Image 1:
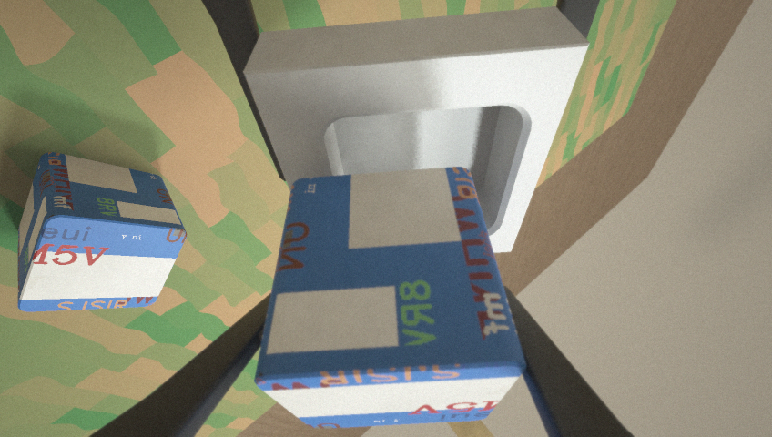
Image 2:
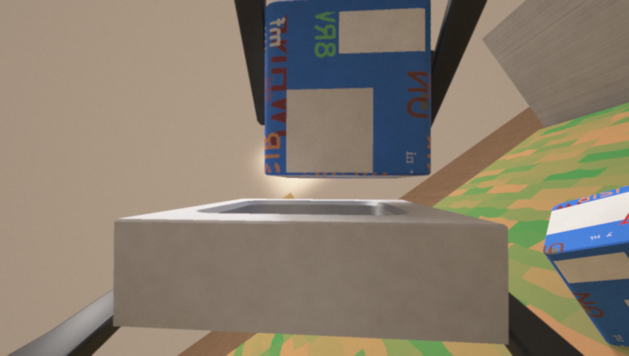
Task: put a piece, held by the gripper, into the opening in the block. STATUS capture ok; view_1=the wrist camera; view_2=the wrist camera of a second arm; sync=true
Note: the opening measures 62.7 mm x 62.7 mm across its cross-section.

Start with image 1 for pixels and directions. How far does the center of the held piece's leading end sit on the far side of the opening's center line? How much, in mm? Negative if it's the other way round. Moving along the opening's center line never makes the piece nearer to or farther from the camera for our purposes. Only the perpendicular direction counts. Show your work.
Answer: Image 1: leading end at (385, 228), opening at (422, 190)
Image 2: leading end at (343, 176), opening at (308, 205)
Let g be the gap along the axis, d the offset away from image 1's camera, and s the offset to the right in image 1
s ≈ -14.4 mm
In image 1 it looks 11.4 mm out along the axis: 0.72 g + 0.7 d + 0.06 s = 11.4
In image 2 it looks 11.8 mm out along the axis: 1.0 g + 0.08 d = 11.8
Solving: g = 11.3 mm, d = 5.9 mm
Answer: 5.9

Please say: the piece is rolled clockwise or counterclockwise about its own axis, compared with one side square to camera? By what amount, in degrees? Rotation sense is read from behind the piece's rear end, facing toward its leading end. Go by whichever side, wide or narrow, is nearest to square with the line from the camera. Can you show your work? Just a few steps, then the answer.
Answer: Across its leading end, its midline runs from (311, 233) to (460, 223)
Square to the camera, that would run from (310, 232) to (460, 224)
So it's rolled about 2° counterclockwise
Answer: Counterclockwise, 2 deg
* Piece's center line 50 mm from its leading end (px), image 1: (392, 375)
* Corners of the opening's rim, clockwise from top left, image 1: (318, 123), (531, 106), (493, 236), (349, 246)
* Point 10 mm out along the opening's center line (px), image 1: (425, 210)
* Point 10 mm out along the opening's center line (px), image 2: (308, 180)
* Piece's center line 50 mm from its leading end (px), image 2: (343, 57)
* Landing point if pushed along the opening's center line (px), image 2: (343, 204)
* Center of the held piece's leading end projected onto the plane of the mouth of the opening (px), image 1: (384, 204)
